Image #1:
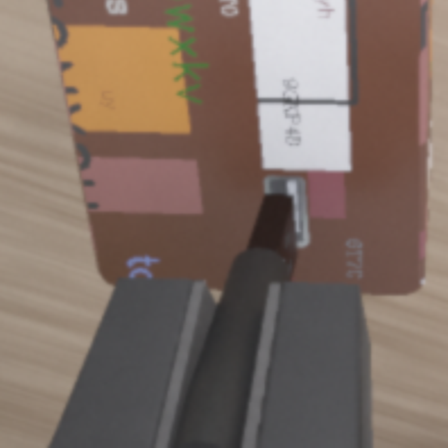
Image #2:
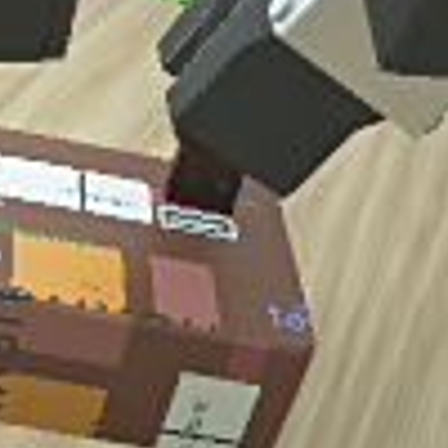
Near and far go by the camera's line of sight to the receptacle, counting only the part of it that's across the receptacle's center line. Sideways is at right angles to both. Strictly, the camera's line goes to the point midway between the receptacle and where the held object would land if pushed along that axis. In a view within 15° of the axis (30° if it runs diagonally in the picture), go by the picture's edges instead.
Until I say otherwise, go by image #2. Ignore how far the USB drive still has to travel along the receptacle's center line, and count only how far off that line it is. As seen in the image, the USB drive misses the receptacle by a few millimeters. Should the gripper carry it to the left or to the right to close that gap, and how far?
To the right, 1.0 mm
